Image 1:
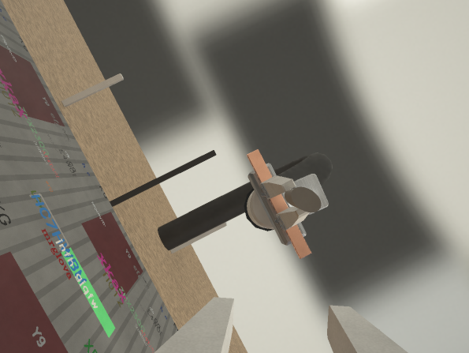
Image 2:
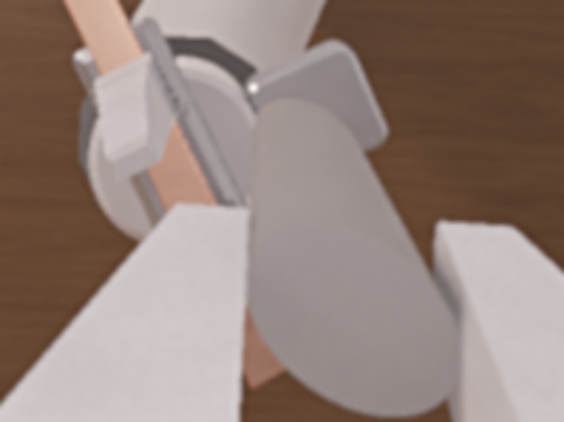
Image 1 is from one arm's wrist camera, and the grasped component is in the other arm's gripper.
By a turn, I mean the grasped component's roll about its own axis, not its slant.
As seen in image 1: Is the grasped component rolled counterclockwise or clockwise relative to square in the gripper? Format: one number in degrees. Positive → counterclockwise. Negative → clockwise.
+30

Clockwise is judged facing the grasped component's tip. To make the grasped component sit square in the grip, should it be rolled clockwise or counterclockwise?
clockwise
